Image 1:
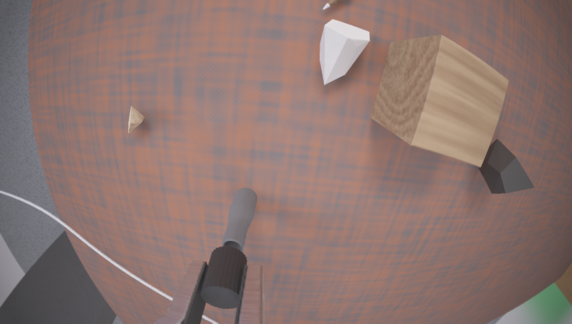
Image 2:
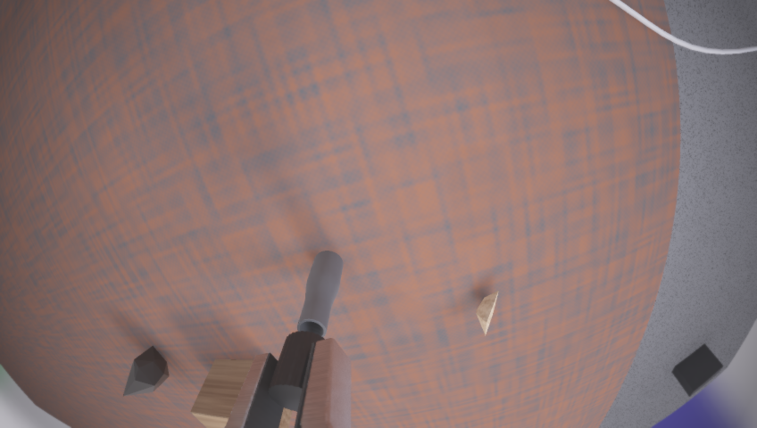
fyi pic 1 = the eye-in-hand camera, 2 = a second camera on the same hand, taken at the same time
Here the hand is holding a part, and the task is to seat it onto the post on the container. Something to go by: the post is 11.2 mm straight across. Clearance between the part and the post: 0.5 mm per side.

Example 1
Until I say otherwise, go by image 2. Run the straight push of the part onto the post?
Yes. It's lined up and straight, so slide it straight on.
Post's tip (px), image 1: [232, 247]
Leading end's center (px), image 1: [229, 258]
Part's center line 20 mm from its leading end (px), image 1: [221, 293]
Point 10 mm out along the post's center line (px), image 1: [228, 262]
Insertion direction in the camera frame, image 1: [0.00, -0.40, 0.92]
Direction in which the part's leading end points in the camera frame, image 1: [-0.04, -0.39, 0.92]
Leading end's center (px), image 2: [308, 346]
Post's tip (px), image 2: [311, 330]
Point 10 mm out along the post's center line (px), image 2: [306, 350]
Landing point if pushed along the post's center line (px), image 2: [312, 331]
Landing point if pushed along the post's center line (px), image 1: [232, 246]
